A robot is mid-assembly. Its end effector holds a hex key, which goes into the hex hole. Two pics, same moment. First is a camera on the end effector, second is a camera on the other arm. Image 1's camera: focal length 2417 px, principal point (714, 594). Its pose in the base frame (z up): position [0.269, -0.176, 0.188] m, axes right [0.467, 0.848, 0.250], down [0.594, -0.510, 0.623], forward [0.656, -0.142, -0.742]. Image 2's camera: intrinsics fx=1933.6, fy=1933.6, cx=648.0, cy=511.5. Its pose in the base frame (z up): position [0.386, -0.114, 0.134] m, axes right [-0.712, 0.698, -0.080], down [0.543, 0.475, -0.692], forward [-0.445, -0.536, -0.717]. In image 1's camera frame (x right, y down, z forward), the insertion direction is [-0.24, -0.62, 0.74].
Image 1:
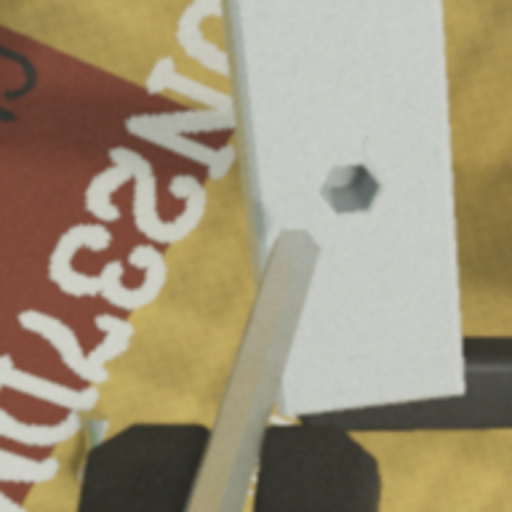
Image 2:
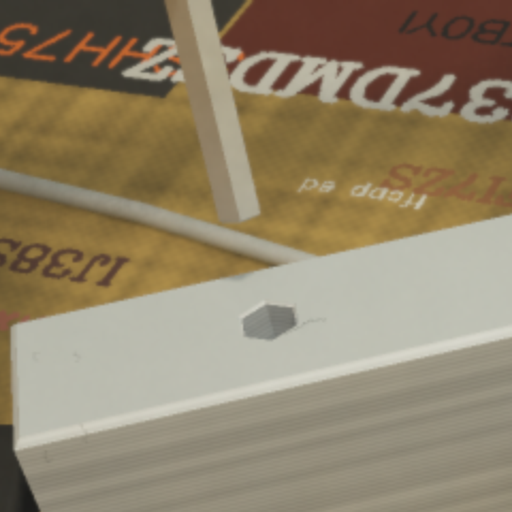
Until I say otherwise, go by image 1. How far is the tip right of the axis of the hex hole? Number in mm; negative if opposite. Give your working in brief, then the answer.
Tip at (296, 246), hex hole at (349, 191)
Gap along the axis ≈ 5.6 mm
Pushed straight in, it lands at (286, 199)
Its miss has a component of 63.4 px left
Scale that way ≈ 16.26 px/mm
Offset = 63.4 / 16.26 = 3.9 mm
=> -3.9
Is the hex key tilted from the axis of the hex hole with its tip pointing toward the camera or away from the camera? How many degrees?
Away, 3°
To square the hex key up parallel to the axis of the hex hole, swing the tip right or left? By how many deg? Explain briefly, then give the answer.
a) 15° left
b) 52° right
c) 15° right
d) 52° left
Tip at (296, 246)
20 mm back along its center line: (237, 435)
If it were straight, that would be at (338, 438)
The difference has a component of 98.1 px left
At about 18.81 px/mm, that's 98.1 / 18.81 = 5.2 mm
Its tail end leans asin(5.2 / 20) = 15° that way, so its tip points right
=> a
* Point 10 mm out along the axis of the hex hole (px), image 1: (371, 275)
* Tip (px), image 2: (239, 215)
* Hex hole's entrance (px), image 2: (268, 319)
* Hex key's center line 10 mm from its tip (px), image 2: (202, 62)
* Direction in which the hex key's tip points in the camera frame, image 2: [0.12, 0.86, 0.50]
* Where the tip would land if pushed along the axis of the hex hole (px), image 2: (259, 284)
